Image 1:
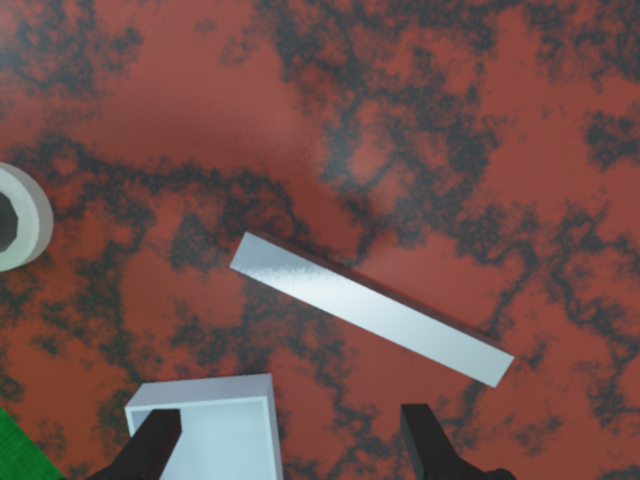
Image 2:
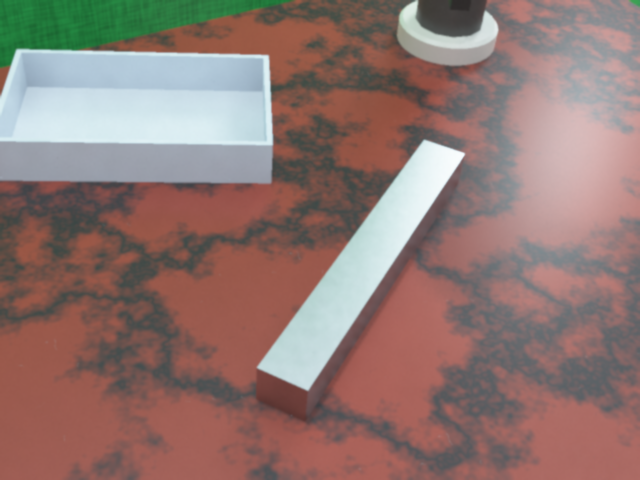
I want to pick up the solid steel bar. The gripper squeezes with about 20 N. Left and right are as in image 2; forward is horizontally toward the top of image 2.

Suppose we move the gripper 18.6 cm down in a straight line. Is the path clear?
No
